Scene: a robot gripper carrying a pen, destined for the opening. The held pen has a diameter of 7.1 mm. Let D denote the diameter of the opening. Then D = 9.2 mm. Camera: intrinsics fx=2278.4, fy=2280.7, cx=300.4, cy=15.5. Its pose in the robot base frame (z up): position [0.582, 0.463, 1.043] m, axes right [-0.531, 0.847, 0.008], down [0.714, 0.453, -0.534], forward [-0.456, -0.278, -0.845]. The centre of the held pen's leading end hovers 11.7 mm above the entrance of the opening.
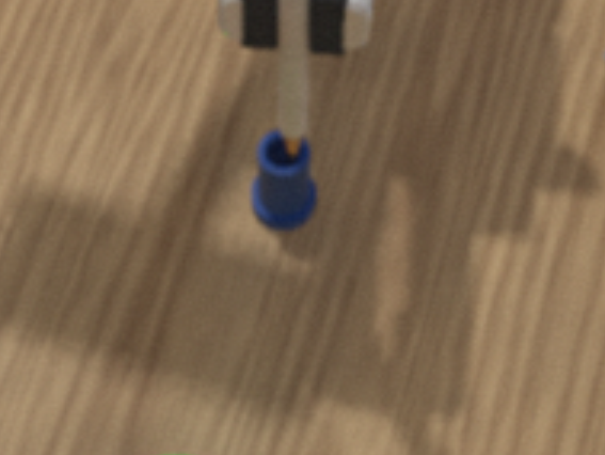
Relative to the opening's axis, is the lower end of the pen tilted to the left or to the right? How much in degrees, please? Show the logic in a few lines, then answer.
Lower end at [293, 158]
50 mm back along its center line: [293, 54]
If it were straight, that would be at [294, 55]
The difference has a component of 0.5 px to the left
At about 4.27 px/mm, that's 0.5 / 4.27 = 0.1 mm
Its back end leans asin(0.1 / 50) = 0° that way
Answer: 0°
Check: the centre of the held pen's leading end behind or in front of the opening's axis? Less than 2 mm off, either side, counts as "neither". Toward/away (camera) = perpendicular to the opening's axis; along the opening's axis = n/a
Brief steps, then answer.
Lower end at [293, 158], opening at [283, 151]
Gap along the axis ≈ 11.7 mm
Pushed straight in, it lands at [292, 180]
Its miss has a component of 28.3 px toward the viewer
Scale that way ≈ 3.42 px/mm
Offset = 28.3 / 3.42 = 8.3 mm
Answer: in front
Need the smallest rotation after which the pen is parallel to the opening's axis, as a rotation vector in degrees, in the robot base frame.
[0, 0, 0]
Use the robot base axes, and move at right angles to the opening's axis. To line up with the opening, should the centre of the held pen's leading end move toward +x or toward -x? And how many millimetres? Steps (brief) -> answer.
Move to the right ≈ -2.4 mm, along [-0.53, 0.85, 0.00]
Move away from the viewer ≈ 8.3 mm, along [-0.85, -0.53, 0.00]
x: -2.4 × -0.53 + 8.3 × -0.85 = -5.8 mm
Answer: -x, 5.8 mm
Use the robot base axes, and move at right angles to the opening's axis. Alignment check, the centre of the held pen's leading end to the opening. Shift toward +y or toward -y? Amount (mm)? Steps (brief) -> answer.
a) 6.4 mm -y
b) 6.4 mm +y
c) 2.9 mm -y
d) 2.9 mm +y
Move to the right ≈ -2.4 mm, along [-0.53, 0.85, 0.00]
Move away from the viewer ≈ 8.3 mm, along [-0.85, -0.53, 0.00]
y: -2.4 × 0.85 + 8.3 × -0.53 = -6.4 mm
Answer: a
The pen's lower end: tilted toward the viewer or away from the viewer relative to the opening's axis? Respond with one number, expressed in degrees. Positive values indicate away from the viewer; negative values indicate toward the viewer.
0
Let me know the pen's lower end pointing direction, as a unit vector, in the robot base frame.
[0.00, 0.00, -1.00]
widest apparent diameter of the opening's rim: 35 px
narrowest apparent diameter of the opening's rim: 31 px
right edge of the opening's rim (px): [301, 152]
